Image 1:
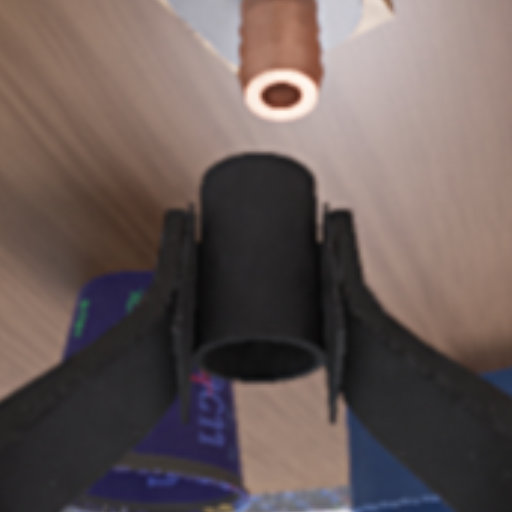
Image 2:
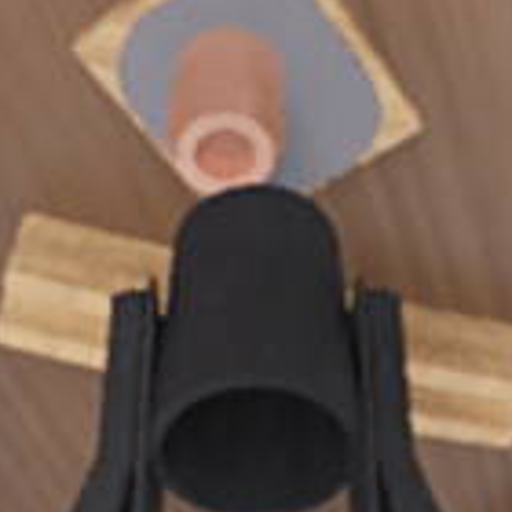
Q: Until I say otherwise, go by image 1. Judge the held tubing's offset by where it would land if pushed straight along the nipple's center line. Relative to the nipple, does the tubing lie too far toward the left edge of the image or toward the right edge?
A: It lies too far toward the left edge.
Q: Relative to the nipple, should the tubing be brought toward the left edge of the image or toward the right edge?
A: It should be brought toward the right edge.
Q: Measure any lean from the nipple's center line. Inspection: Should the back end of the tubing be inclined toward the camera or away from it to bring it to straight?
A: The back end should be inclined 2° toward the camera.
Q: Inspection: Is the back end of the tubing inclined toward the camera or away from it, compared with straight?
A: The back end is inclined 2° away from the camera.
